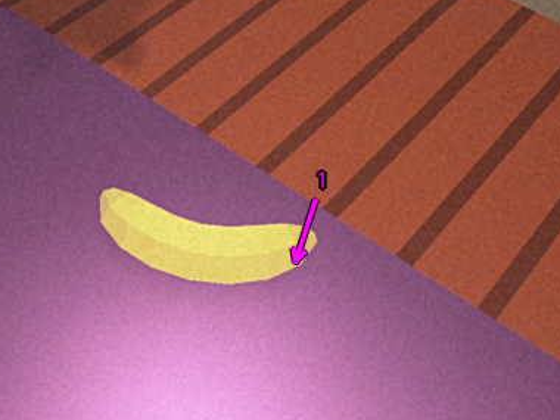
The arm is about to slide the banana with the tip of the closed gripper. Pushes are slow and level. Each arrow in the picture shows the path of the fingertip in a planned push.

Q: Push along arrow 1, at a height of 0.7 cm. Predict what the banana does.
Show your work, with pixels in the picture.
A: The push goes from [315, 200] to [295, 261].
In the picture, it goes mostly down.
The center of mass is at [198, 241]. Projected to the push's height, it's at [198, 247].
The push's line passes right of the center of mass.
Pushing down, right of the center of mass, turns it clockwise.
Answer: It slides, and turns clockwise by about 20° (seen from above).
